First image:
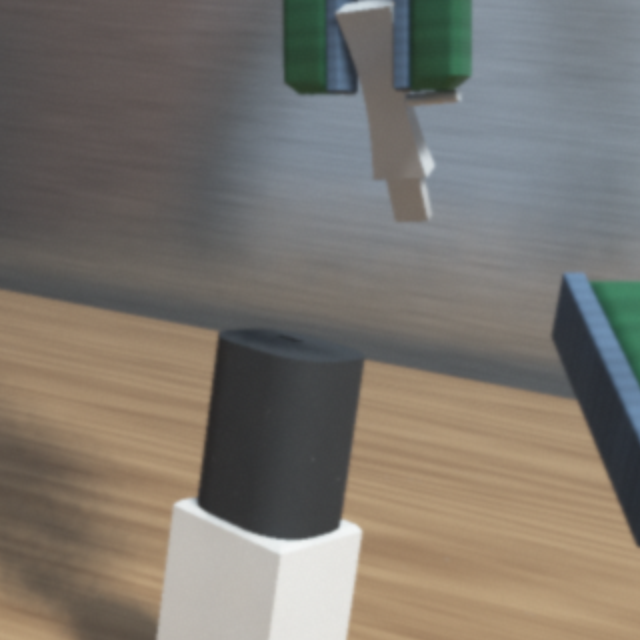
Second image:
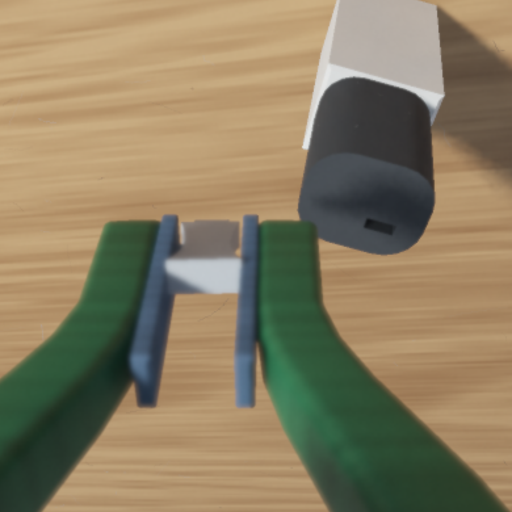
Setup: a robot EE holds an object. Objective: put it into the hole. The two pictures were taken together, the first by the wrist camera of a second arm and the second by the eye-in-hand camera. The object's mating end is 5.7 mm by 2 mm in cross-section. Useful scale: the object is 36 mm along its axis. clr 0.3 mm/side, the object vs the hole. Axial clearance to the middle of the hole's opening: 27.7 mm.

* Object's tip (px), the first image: x=413, y=219
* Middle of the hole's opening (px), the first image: x=287, y=338
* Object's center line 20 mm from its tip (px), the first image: x=389, y=105
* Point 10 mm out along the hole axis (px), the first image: x=294, y=287
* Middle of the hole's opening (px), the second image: x=379, y=226
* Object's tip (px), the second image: x=211, y=225
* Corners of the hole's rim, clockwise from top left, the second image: x=367, y=218, x=396, y=226, x=392, y=235, x=363, y=227
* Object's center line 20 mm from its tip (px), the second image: x=208, y=249
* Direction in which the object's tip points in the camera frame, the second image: [-0.05, -0.15, 0.99]
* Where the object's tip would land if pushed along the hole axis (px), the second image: x=239, y=140
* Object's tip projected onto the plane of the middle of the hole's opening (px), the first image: x=389, y=383

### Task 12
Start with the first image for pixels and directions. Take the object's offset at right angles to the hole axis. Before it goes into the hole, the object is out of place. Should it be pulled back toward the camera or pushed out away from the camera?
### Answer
Pushed out

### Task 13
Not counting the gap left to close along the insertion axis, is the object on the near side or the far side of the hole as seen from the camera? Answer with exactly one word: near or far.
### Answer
near

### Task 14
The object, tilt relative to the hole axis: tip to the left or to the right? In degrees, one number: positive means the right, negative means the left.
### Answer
+20

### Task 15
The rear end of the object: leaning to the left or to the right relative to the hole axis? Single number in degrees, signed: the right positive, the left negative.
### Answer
-20

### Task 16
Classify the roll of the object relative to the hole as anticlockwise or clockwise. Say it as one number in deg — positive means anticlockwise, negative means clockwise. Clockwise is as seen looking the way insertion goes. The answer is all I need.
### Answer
+15

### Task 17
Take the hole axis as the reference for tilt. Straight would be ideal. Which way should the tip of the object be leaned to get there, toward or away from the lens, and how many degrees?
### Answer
Toward the lens, 22°

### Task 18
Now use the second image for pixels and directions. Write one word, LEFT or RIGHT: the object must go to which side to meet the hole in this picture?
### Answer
RIGHT

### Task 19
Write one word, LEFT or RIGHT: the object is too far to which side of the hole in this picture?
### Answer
LEFT
